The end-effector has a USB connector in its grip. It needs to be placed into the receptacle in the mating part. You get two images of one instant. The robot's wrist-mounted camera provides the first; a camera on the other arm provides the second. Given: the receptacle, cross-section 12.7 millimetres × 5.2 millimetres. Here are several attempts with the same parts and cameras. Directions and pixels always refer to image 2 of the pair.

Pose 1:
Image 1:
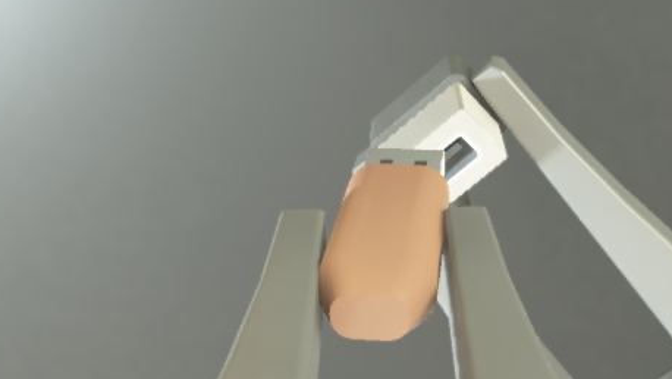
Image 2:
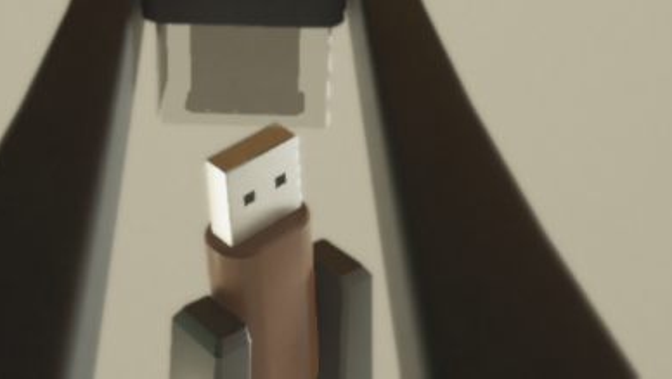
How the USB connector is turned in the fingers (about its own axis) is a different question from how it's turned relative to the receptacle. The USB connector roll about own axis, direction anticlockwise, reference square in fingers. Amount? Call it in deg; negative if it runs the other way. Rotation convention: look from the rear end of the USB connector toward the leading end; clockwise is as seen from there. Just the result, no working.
-0.1
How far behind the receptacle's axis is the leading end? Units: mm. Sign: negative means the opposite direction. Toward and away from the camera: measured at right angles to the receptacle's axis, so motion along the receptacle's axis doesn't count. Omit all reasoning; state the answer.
9.3
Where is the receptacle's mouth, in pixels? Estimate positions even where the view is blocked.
(245, 100)
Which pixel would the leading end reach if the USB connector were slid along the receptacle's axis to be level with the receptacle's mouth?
(252, 66)
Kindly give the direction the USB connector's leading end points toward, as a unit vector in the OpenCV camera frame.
[-0.06, -0.91, -0.42]

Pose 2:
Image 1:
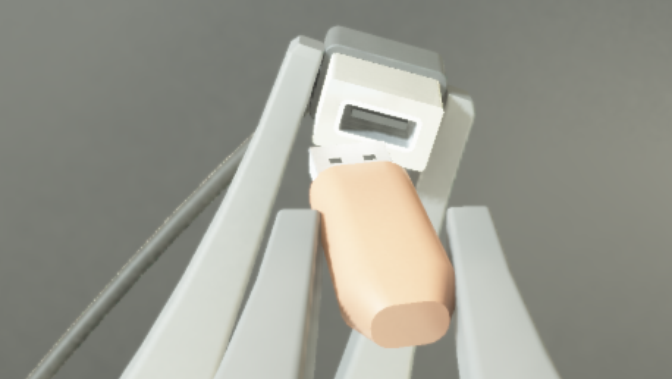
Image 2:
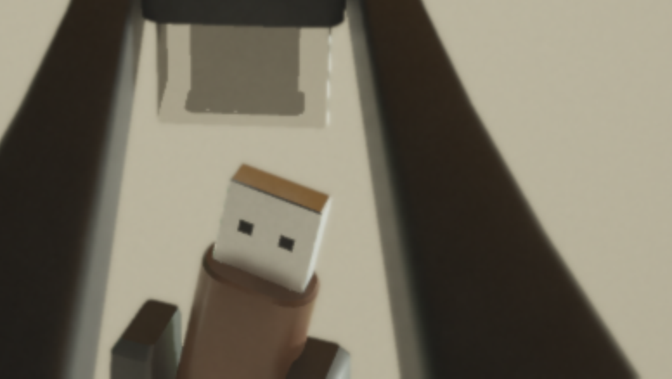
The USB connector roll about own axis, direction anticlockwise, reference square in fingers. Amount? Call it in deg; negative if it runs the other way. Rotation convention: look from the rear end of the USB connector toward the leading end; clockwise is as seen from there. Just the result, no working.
-0.1
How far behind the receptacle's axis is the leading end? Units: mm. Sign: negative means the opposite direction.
-2.2
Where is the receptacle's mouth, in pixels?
(245, 100)
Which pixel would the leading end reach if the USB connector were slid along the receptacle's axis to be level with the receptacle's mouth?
(282, 110)
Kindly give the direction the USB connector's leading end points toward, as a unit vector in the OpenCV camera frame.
[0.20, -0.91, -0.36]

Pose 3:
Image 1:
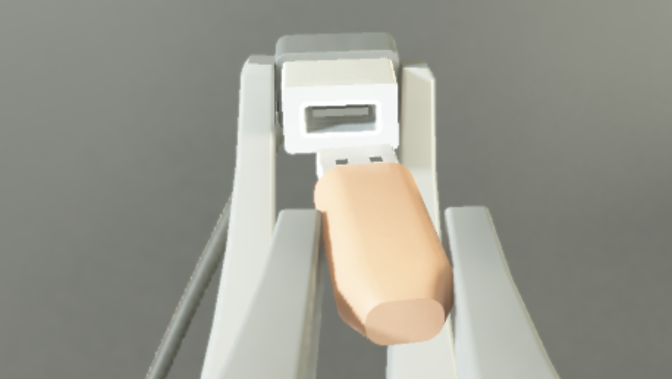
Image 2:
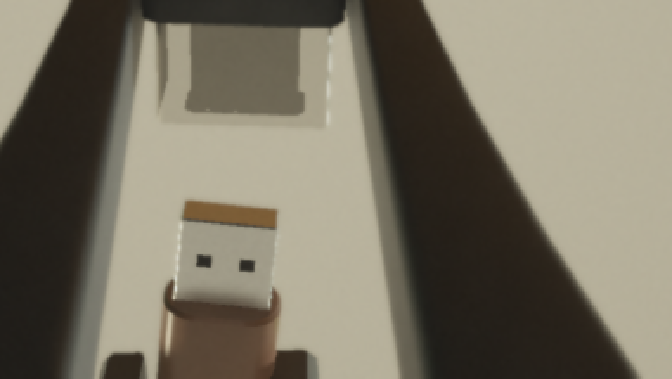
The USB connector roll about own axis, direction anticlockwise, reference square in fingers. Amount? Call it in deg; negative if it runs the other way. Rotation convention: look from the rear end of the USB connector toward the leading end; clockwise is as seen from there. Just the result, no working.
0.0
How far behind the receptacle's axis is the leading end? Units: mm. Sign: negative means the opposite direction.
-0.5
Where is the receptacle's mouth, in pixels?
(245, 100)
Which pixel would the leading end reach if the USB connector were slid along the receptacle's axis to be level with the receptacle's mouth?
(231, 102)
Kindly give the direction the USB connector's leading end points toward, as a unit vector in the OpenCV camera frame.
[0.10, -0.94, -0.32]

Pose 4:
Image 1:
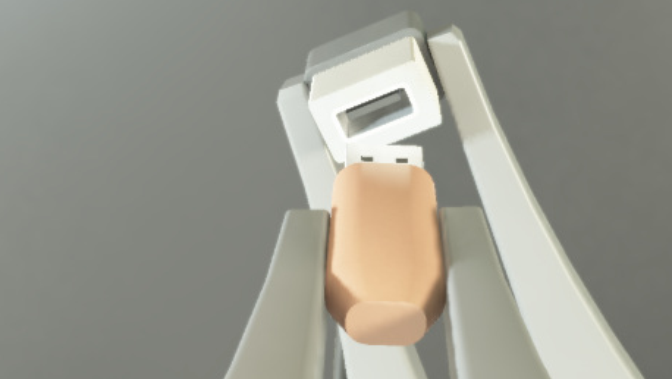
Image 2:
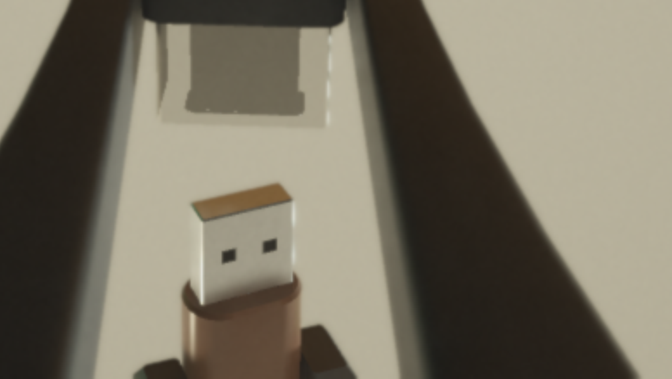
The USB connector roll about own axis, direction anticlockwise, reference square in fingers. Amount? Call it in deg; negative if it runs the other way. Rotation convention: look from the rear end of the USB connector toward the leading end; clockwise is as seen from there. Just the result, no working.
-3.8
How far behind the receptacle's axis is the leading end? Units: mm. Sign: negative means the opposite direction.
-3.0
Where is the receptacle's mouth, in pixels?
(245, 100)
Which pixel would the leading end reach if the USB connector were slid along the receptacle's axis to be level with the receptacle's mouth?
(242, 113)
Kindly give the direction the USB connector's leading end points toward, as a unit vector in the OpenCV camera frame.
[0.01, -0.95, -0.32]

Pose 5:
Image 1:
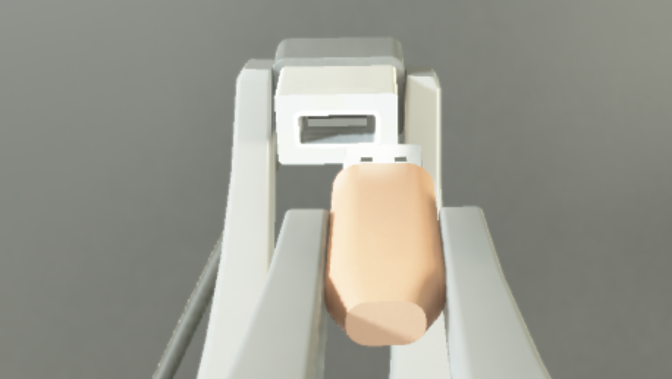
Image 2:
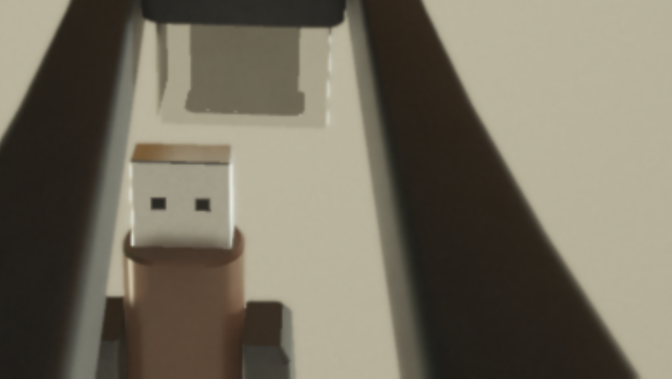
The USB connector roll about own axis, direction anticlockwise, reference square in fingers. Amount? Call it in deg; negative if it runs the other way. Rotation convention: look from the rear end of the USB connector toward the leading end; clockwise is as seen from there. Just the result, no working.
0.0
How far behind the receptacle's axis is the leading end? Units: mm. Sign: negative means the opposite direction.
-1.8
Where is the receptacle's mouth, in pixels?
(245, 100)
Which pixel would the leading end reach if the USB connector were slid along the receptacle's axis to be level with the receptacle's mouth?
(181, 108)
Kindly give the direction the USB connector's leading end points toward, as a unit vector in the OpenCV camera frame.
[0.01, -0.94, -0.33]
